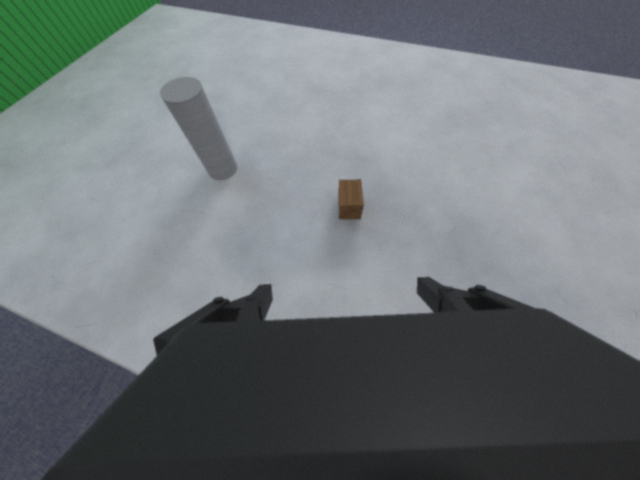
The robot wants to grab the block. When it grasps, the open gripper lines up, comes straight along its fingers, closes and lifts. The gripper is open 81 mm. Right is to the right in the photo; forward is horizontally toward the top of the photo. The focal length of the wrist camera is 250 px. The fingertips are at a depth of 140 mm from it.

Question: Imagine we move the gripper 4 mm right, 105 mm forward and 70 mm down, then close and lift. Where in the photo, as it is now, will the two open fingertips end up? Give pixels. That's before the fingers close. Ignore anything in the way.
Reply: (298, 207) and (379, 204)

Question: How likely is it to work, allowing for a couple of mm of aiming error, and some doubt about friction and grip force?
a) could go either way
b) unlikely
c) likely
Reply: c
